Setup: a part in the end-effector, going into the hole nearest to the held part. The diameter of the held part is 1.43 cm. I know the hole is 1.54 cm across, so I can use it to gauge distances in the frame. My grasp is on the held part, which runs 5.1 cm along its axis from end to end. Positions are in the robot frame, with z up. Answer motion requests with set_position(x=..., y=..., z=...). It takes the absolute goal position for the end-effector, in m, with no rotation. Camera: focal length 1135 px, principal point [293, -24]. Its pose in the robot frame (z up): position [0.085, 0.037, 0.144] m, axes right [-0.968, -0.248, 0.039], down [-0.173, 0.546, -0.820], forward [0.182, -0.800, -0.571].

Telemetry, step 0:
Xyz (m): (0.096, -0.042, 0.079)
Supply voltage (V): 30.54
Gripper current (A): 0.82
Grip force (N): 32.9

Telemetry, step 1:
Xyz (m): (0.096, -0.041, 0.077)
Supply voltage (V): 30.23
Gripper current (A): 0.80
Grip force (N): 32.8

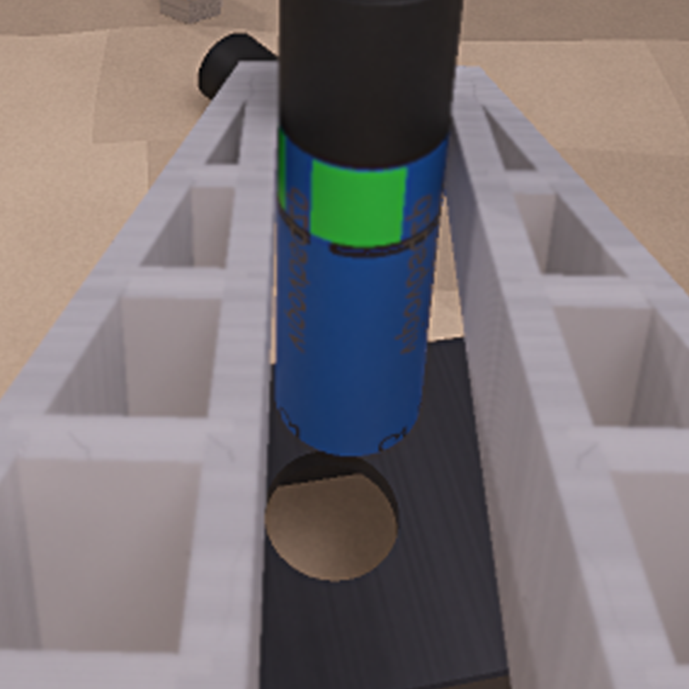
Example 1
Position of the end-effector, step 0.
(0.096, -0.042, 0.079)
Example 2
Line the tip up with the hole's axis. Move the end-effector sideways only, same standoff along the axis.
set_position(x=0.097, y=-0.044, z=0.077)
